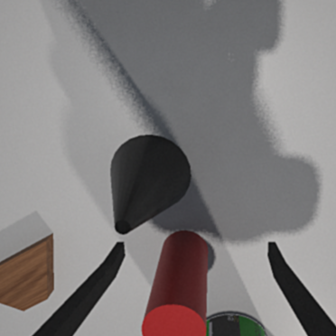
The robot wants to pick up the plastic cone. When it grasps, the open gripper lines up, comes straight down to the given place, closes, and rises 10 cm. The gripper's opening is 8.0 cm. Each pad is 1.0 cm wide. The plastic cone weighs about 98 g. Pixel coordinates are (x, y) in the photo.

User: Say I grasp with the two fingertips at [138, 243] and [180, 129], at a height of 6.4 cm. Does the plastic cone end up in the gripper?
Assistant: No.
